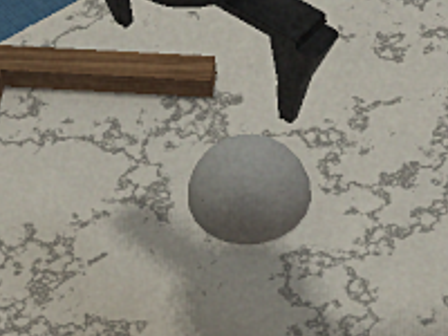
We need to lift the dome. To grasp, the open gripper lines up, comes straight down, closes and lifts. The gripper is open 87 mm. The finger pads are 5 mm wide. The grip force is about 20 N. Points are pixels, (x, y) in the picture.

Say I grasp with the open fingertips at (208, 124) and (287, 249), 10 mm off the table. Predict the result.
It's held firmly, and lifts cleanly.
